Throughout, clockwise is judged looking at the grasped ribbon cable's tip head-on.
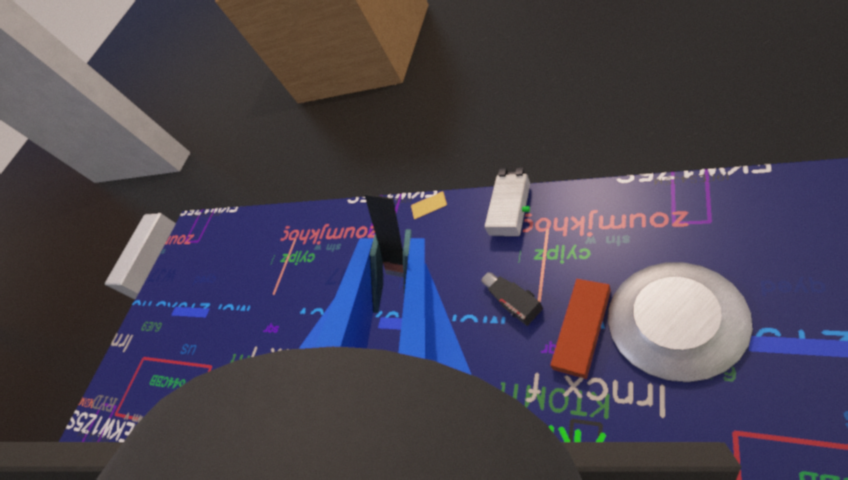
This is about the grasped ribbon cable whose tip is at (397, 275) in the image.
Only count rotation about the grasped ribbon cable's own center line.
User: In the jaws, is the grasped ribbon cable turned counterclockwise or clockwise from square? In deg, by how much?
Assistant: 12° counterclockwise

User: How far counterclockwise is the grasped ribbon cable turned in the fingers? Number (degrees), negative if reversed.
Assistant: 12
